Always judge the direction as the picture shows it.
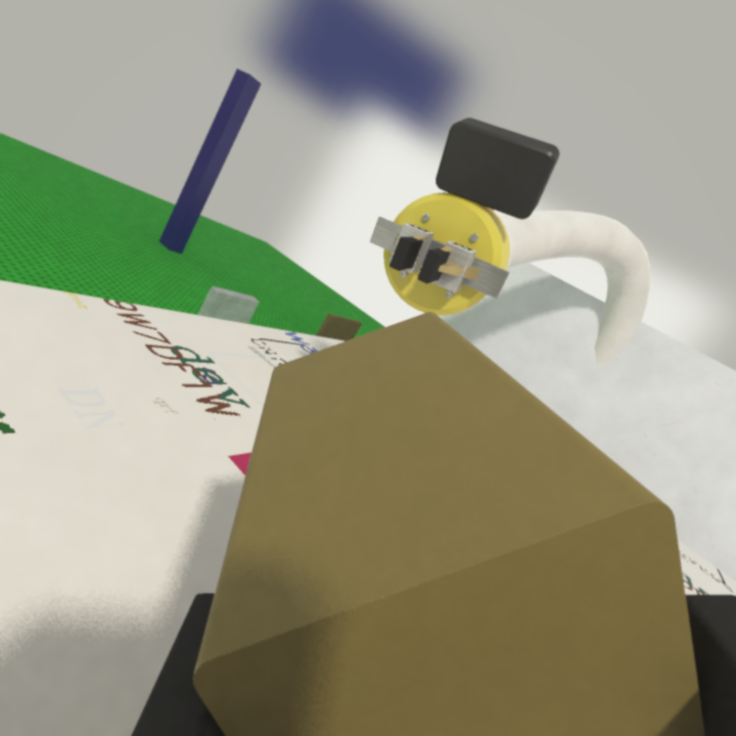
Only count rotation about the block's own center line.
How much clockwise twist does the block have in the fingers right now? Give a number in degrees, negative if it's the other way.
-18
